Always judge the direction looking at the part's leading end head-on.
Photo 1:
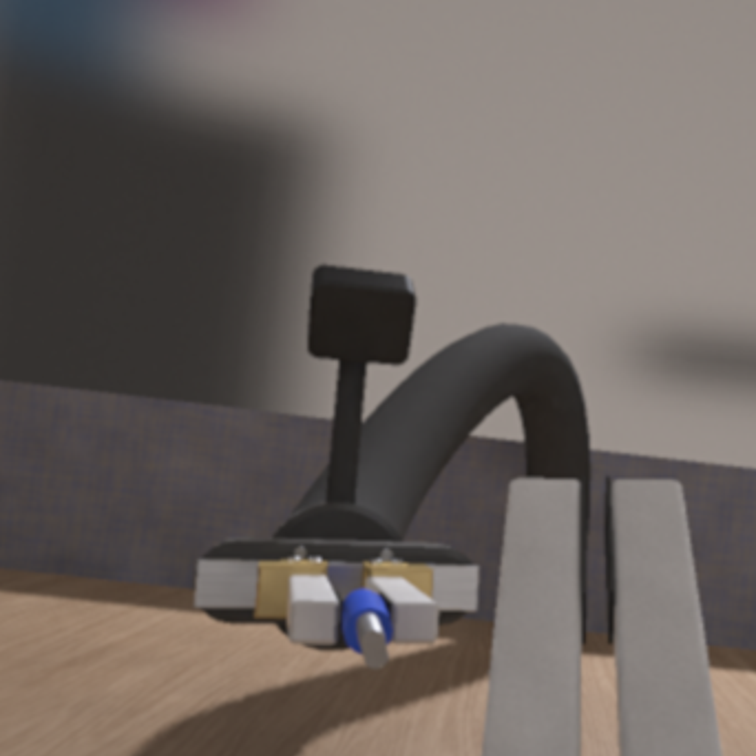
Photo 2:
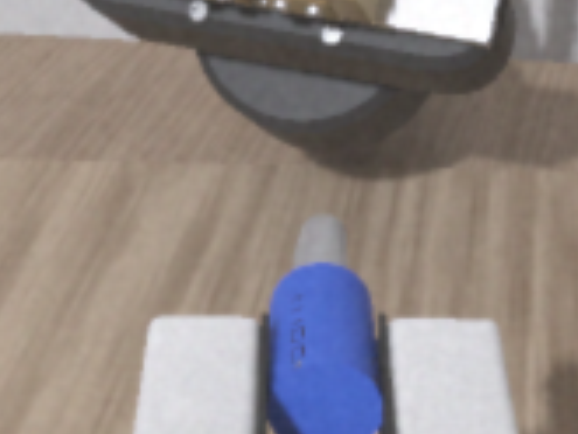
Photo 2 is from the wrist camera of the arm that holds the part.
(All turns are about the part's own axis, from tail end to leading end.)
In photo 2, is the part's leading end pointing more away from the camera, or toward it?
Away
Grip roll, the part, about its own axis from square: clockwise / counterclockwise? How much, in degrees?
Counterclockwise, 15 deg
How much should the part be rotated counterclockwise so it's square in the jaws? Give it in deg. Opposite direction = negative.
-15
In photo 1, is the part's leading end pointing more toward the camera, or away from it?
Toward
